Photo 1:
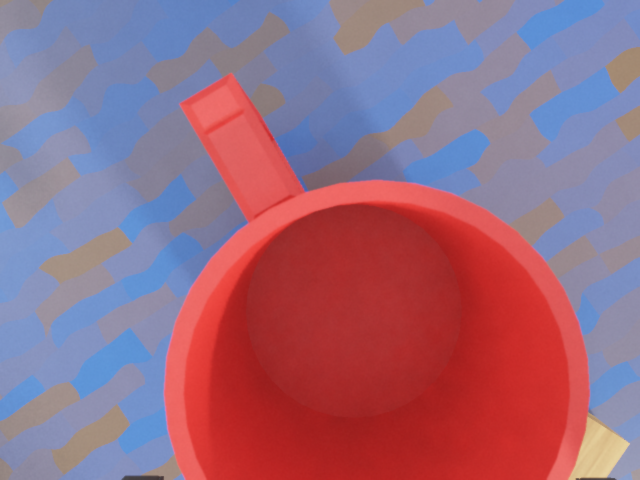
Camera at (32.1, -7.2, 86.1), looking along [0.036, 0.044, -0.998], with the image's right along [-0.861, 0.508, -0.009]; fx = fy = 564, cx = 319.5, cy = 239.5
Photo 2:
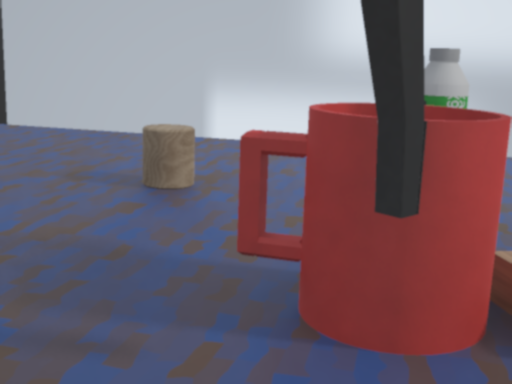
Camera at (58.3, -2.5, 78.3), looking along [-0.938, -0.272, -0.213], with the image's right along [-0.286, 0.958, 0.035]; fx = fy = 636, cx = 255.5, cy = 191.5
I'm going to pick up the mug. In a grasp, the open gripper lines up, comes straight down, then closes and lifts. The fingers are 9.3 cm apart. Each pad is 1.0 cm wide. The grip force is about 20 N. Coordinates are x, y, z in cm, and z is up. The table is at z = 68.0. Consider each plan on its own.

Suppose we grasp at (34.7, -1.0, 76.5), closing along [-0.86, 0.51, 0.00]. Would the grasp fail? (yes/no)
yes

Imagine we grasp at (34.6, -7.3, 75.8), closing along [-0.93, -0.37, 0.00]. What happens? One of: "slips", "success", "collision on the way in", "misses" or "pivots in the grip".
slips

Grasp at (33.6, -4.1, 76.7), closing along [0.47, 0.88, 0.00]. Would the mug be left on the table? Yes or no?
Yes

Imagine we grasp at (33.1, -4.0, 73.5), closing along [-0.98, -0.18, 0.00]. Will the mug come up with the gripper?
Yes.

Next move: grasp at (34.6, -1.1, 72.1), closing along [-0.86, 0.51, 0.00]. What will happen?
It slips out as the fingers close.

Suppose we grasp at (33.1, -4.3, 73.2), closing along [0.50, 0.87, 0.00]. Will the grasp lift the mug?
Yes.

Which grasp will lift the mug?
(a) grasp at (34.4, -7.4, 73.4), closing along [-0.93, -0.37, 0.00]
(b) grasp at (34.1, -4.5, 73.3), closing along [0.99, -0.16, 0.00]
(a)

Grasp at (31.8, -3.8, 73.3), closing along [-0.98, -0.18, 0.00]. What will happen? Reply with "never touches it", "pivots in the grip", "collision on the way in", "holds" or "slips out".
collision on the way in
